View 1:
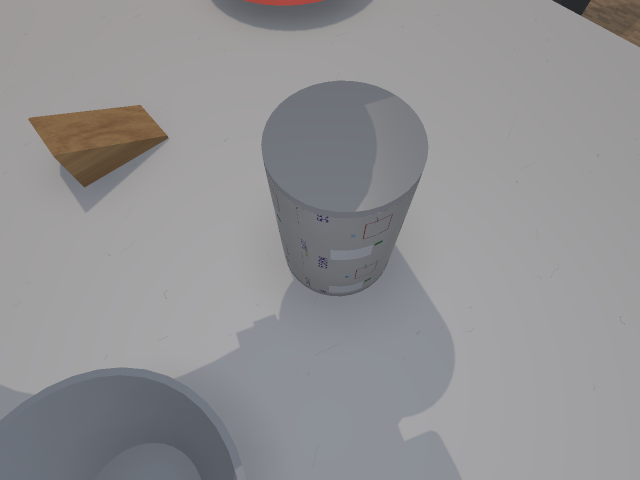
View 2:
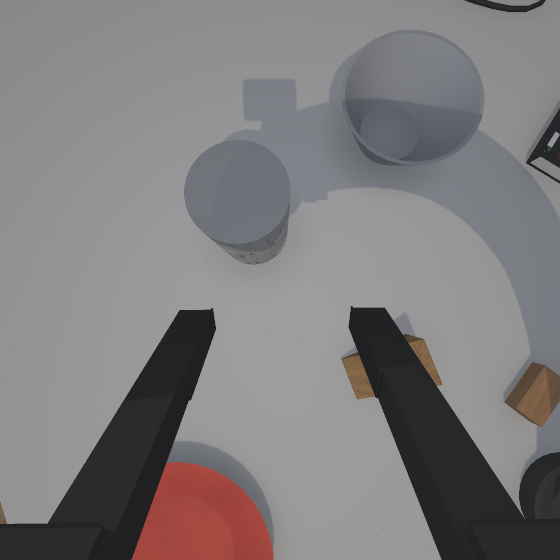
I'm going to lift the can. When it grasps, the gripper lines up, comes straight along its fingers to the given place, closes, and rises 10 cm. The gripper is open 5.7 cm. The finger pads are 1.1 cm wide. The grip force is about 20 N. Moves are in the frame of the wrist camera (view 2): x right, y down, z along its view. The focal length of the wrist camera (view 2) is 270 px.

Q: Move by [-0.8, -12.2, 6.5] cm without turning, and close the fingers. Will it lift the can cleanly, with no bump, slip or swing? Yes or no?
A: No

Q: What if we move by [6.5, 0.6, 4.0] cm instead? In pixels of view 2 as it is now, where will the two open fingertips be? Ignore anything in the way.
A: [344, 319] and [444, 318]

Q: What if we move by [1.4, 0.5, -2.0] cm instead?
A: [240, 339] and [404, 337]

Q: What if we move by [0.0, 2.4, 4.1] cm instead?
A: [232, 349] and [331, 348]

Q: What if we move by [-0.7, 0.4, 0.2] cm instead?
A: [200, 327] and [333, 325]

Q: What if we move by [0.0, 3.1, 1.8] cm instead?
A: [223, 377] and [340, 375]

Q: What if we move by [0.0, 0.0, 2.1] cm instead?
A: [225, 312] and [338, 310]

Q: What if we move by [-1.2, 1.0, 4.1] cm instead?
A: [210, 326] and [309, 325]

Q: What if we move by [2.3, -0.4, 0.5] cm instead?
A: [268, 307] and [398, 306]
